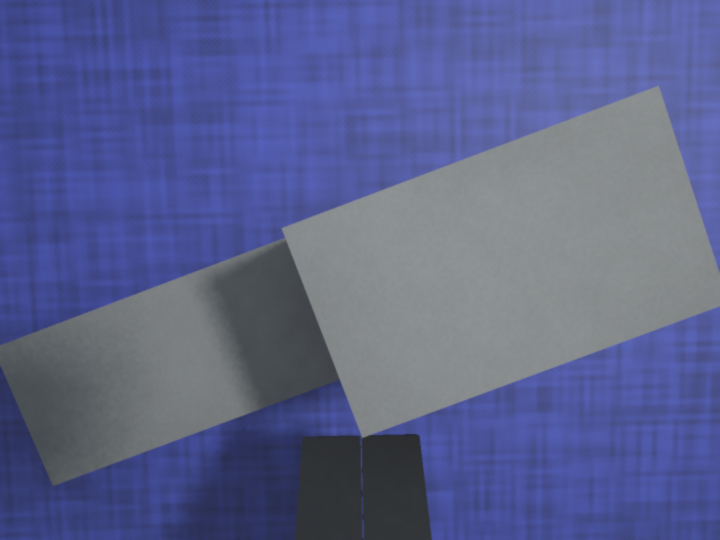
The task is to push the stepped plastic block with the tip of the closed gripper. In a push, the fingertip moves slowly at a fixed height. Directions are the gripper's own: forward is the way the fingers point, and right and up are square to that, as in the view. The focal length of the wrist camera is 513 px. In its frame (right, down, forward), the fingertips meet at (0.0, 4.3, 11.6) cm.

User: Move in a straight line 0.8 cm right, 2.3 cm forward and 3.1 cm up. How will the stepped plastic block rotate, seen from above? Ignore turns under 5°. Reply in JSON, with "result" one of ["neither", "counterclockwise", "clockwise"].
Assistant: {"result": "neither"}

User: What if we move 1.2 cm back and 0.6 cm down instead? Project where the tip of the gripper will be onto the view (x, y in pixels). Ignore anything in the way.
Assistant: (363, 530)

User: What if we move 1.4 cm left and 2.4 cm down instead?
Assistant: (309, 513)

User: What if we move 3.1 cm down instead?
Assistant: (361, 522)
